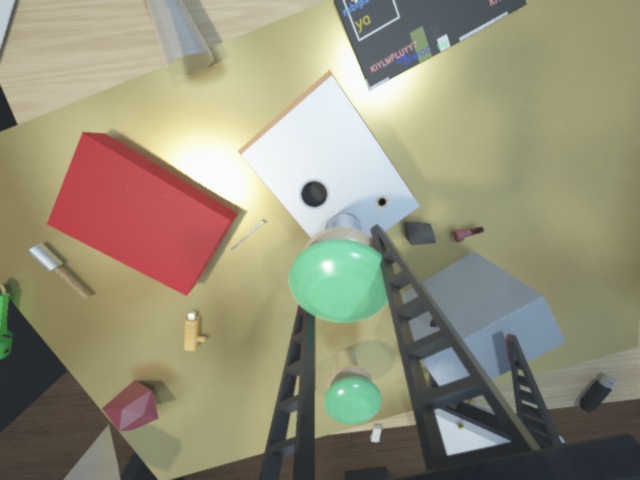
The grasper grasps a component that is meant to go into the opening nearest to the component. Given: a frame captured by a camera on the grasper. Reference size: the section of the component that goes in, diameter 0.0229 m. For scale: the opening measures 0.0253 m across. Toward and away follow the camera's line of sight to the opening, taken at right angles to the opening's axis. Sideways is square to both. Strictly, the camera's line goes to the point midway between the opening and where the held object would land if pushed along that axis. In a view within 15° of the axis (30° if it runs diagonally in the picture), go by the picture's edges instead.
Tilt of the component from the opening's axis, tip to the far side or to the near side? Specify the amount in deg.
near side, 11 degrees
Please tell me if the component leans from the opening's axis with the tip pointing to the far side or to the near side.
near side
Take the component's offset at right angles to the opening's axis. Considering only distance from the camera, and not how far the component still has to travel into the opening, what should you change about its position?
Move it farther from the camera
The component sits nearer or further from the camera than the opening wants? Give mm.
Nearer, 5.7 mm.
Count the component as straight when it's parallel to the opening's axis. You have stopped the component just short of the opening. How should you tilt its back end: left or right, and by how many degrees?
Right, 13°
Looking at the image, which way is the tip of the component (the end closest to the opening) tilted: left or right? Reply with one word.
right
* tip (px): (344, 228)
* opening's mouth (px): (343, 231)
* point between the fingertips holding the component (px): (341, 255)
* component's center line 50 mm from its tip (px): (340, 281)
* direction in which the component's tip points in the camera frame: [0.11, -0.55, 0.83]
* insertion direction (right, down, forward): [-0.04, -0.32, 0.95]
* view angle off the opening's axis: 18 degrees
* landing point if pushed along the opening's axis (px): (341, 223)
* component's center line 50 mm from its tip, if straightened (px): (356, 258)
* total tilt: 17 degrees
